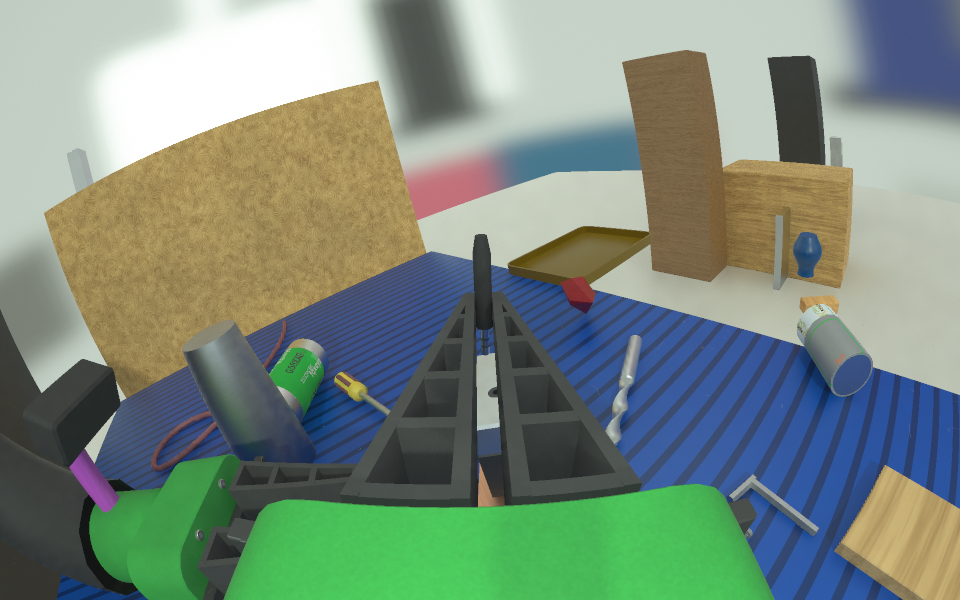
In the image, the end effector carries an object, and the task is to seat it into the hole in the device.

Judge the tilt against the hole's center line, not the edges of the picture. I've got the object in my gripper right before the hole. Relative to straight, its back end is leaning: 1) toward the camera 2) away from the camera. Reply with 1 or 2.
1
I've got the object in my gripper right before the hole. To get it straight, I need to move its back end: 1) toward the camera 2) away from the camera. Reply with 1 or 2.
2
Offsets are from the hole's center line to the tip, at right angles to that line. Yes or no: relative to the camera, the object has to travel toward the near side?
No
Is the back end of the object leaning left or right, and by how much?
Right, 11°
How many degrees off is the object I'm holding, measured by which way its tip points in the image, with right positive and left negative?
-11°
